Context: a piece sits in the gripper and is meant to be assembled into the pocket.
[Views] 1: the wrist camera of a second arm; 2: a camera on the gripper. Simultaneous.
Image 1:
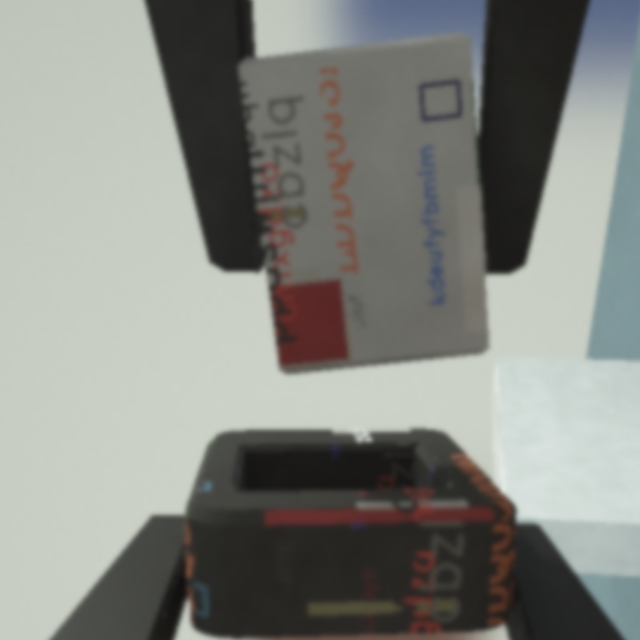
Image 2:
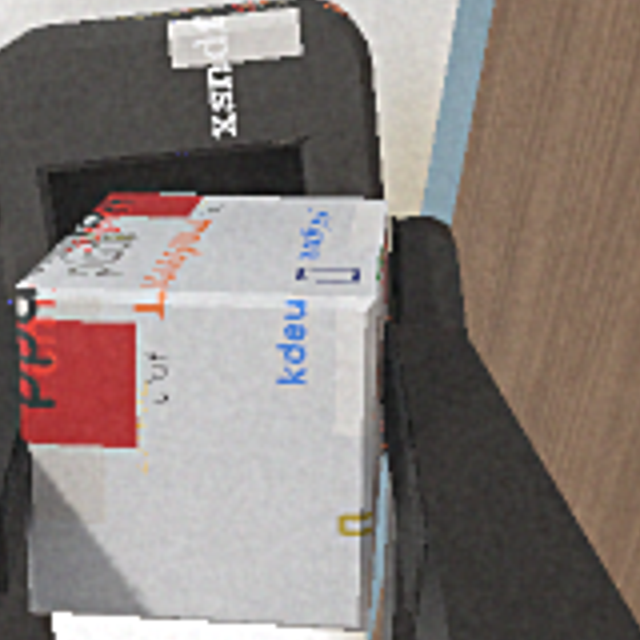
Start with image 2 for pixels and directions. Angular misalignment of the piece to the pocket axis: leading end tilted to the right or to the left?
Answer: right
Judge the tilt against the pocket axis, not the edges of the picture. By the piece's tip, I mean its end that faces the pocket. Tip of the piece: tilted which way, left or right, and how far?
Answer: 7° to the right
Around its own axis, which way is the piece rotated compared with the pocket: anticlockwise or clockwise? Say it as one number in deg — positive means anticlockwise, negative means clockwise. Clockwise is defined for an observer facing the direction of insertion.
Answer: -6
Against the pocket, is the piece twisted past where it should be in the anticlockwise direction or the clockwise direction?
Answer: clockwise
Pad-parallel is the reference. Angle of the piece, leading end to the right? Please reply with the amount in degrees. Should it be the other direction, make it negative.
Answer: 7
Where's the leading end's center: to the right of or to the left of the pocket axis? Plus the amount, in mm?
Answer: 7.2 mm right
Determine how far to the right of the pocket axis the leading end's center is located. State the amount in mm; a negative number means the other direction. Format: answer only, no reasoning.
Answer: 7.2
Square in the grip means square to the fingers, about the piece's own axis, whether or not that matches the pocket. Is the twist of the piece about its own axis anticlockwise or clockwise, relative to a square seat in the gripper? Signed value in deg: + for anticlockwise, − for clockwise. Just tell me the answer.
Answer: 3
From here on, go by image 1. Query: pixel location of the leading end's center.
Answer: [383, 354]
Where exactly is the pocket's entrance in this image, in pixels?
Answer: [336, 464]
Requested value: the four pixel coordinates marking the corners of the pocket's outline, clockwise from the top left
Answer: [244, 445], [414, 443], [447, 486], [237, 490]
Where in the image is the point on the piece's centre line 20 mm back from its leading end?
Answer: [370, 217]
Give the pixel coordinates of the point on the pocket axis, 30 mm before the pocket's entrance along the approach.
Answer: [336, 268]
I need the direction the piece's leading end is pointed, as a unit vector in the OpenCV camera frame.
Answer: [0.11, 0.95, 0.29]
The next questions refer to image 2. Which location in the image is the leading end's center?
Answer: [249, 327]
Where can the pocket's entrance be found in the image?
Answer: [189, 284]
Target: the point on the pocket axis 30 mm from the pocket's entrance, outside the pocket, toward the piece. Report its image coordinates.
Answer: [177, 362]
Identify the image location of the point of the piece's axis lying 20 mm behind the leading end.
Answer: [225, 387]
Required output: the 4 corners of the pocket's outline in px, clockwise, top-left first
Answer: [46, 174], [302, 146], [326, 389], [81, 415]
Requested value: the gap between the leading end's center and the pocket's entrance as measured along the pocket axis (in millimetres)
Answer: 17.4
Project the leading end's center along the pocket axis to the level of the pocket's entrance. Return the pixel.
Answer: [249, 284]
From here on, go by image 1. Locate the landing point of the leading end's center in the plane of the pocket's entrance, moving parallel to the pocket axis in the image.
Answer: [381, 464]
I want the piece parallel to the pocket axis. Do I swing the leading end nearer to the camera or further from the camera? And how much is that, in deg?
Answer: 0°
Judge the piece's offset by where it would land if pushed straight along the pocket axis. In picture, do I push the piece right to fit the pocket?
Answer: No
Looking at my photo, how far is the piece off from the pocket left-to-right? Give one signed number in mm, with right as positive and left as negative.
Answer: +7.2 mm
